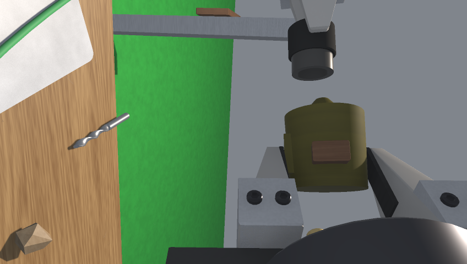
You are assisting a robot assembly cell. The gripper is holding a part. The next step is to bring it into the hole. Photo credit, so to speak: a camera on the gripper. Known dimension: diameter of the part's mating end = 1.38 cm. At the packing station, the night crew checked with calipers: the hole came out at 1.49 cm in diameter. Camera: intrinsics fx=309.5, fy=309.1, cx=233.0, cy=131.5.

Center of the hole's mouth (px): (312, 73)
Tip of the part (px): (322, 99)
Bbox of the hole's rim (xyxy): [297, 67, 328, 79]
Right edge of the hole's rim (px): (328, 72)
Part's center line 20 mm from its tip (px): (324, 144)
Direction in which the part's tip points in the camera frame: [0.01, -0.96, 0.27]
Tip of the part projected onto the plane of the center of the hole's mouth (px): (320, 63)

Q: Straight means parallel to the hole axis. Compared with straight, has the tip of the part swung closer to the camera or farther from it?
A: farther

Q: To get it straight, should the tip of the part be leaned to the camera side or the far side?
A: Lean it 4.6° to the camera side.

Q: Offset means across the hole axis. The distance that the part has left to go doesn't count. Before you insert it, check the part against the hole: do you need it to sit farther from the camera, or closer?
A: Farther

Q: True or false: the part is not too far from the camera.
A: True

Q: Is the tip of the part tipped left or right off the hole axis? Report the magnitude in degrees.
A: 1.1 deg left

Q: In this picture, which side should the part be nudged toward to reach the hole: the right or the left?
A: It should be nudged toward the left.
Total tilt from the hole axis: 4.7 deg
